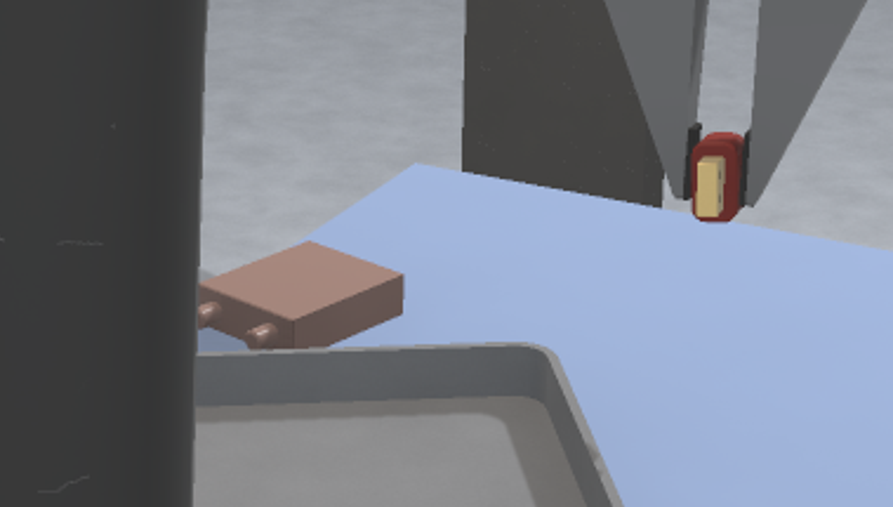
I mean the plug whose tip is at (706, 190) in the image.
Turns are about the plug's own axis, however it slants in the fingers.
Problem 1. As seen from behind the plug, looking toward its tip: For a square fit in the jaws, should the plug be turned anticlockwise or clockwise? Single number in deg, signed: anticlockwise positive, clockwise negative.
4
